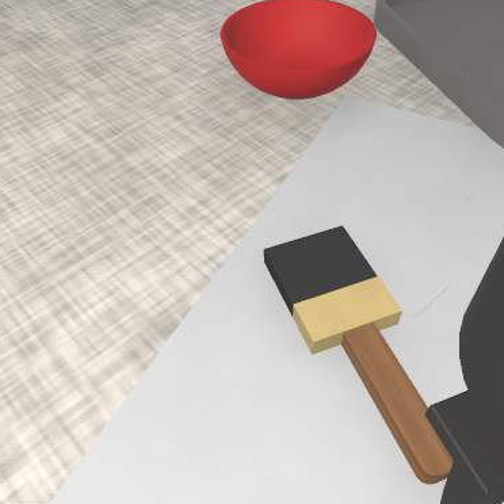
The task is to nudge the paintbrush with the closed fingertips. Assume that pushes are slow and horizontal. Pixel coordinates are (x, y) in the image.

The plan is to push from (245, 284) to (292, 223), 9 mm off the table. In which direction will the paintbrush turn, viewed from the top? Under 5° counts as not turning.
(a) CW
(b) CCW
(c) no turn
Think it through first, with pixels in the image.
In the image, it goes mostly up.
The center of mass is at (349, 319).
The push's line passes left of the center of mass.
Pushing up, left of the center of mass, turns it clockwise.
Answer: a
